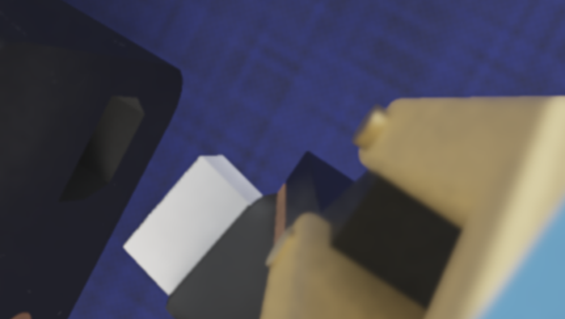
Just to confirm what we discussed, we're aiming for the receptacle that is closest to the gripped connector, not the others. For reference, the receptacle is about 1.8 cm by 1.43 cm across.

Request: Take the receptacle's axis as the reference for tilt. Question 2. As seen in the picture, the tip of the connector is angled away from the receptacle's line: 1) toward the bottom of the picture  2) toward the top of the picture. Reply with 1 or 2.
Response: 2

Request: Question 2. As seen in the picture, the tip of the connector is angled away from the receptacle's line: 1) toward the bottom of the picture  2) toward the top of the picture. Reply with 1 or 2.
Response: 2

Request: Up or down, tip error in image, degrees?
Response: Up 13°

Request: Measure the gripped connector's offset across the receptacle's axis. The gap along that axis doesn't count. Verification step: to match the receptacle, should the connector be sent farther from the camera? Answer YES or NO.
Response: YES
